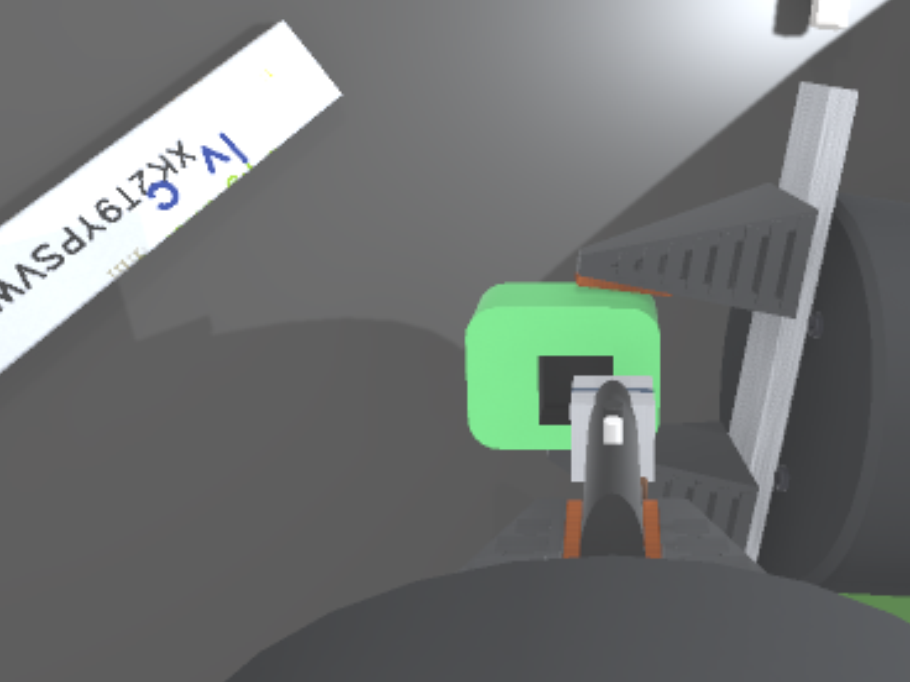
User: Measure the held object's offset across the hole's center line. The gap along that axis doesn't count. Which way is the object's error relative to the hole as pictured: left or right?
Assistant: Right
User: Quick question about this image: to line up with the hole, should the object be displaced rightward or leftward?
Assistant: It should be displaced leftward.
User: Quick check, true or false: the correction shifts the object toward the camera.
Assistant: False
